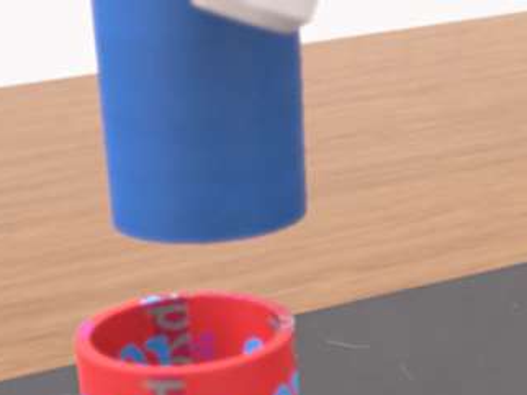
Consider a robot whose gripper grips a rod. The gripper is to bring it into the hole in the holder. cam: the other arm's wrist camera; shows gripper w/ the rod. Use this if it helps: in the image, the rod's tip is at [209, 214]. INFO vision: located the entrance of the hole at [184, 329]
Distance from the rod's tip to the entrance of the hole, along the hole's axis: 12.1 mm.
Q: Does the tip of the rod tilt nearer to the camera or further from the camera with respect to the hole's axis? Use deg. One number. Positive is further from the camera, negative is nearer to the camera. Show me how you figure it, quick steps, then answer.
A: If it were straight, the rod would be seen about 74° from end-on
It's seen about 74° from end-on
Its upper end leans 74 - 74 = 0°
=> 0

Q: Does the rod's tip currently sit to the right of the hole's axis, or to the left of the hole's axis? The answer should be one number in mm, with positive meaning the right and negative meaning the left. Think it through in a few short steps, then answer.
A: Tip at [209, 214], hole at [184, 329]
Gap along the axis ≈ 12.1 mm
Pushed straight in, it lands at [218, 326]
Its miss has a component of 33.4 px to the right
Scale that way ≈ 9.6 px/mm
Offset = 33.4 / 9.6 = 3.5 mm
=> 3.5
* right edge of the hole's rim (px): [280, 321]
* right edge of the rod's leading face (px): [306, 207]
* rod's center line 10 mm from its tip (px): [202, 114]
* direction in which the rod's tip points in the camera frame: [0.06, 0.91, 0.41]
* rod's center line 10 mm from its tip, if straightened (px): [201, 114]
